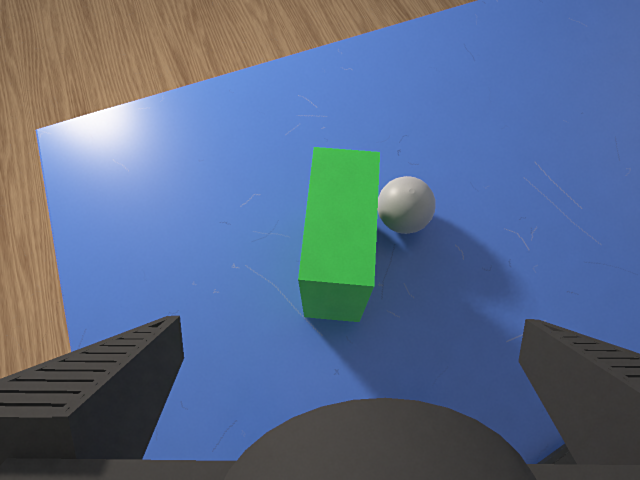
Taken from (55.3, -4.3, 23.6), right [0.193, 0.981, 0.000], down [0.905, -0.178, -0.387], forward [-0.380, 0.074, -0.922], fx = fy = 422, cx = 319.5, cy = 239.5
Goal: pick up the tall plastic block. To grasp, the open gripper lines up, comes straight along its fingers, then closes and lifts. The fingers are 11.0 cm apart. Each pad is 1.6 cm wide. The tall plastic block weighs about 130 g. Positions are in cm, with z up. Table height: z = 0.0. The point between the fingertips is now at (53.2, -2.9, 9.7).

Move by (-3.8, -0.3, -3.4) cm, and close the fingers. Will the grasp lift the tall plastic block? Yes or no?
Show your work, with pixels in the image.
Open fingertips: (191, 265) and (446, 267)
Their height above the table: 6.3 cm
Way in: clear.
The fingers overlap it by 1.2 cm from their tips.
Width at the pads: 3.2 cm
Once gripped, the pads press on it head-on.
Weight: about 130 g
Center of mass: (338, 242)
The pads can hold that.
Answer: Yes
